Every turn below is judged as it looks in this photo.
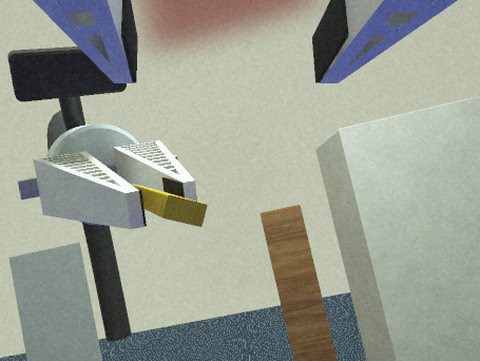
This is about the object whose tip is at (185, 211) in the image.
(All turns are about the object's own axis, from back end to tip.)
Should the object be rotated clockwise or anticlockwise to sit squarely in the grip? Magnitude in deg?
Anticlockwise, 24°
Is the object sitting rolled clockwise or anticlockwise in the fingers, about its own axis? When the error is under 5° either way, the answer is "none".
Clockwise
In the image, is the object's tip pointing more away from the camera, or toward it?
Toward
